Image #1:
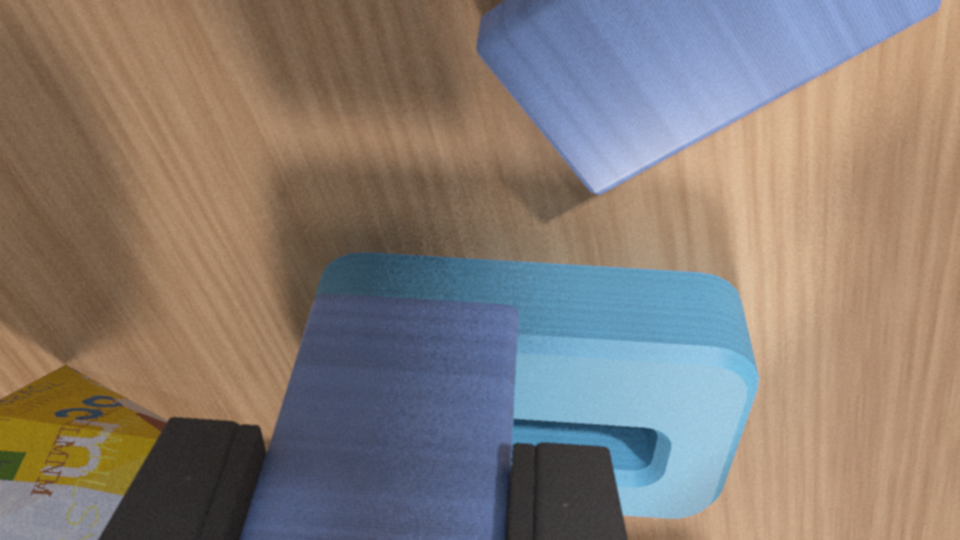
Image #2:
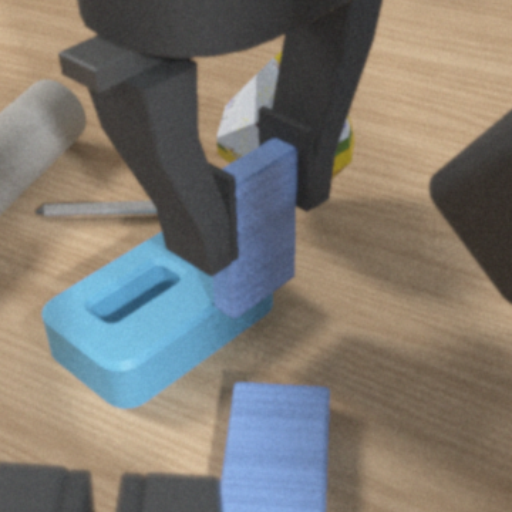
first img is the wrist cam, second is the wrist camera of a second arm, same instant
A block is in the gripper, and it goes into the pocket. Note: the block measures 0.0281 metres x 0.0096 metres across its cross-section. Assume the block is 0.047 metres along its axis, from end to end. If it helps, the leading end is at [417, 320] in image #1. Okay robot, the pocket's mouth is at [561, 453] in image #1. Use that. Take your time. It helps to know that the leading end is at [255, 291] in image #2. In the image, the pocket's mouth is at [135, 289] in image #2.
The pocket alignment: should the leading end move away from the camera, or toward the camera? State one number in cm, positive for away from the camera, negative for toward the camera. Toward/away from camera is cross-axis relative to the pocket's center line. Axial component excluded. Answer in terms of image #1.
+3.05
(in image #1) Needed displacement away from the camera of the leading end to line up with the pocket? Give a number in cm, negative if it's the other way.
+3.05
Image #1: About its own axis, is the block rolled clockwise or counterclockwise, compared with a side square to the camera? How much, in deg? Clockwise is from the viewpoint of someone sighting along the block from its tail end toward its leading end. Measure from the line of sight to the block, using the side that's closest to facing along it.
counterclockwise, 9°
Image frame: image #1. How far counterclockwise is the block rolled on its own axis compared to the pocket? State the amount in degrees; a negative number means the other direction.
0
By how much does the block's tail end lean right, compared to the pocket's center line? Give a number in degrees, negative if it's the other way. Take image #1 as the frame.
0
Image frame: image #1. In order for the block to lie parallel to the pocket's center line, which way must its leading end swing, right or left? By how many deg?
0°
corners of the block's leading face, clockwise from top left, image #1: [319, 292], [513, 305], [511, 346], [325, 334]
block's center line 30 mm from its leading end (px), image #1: [384, 505]
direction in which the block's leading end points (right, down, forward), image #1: [0.07, -0.66, 0.75]
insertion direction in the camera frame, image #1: [0.07, -0.66, 0.75]
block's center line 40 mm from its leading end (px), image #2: [252, 183]
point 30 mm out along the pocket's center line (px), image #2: [124, 212]
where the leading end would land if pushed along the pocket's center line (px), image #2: [255, 297]
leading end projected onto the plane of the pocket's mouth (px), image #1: [419, 307]
